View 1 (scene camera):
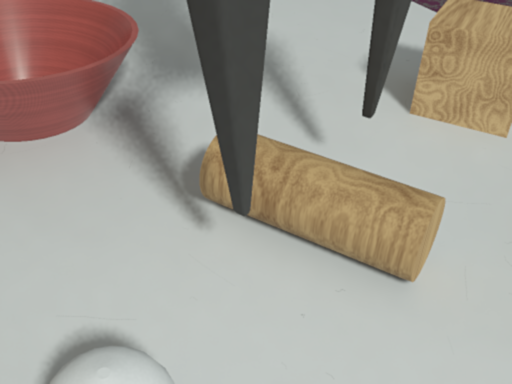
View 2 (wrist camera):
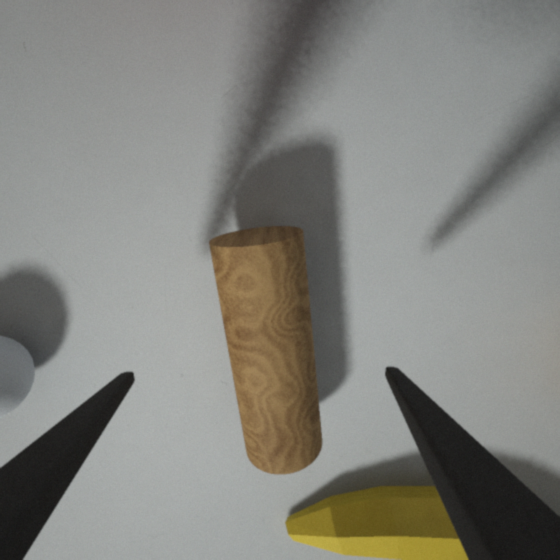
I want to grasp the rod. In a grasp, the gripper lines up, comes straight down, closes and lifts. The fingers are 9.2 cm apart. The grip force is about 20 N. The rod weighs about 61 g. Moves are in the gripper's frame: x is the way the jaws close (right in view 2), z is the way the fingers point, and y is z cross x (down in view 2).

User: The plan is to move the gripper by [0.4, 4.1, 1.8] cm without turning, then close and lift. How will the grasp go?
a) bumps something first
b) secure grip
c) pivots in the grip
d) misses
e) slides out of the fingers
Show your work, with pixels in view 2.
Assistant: Open fingertips: [173, 432] and [377, 428]
Their height above the table: 2.2 cm
Way in: clear.
The fingers overlap it by 1.5 cm from their tips.
Width at the pads: 3.4 cm
Once gripped, the pads press on it about 15° from head-on.
Weight: about 61 g
Center of mass: [271, 349], 4.0 cm horizontally from the middle of where it's gripped
The pads can hold that.
Answer: b

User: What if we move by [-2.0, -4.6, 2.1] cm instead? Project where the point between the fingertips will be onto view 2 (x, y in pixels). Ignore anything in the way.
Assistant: [206, 239]

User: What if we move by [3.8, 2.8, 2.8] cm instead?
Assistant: [346, 389]

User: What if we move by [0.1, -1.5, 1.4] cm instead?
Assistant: [263, 320]
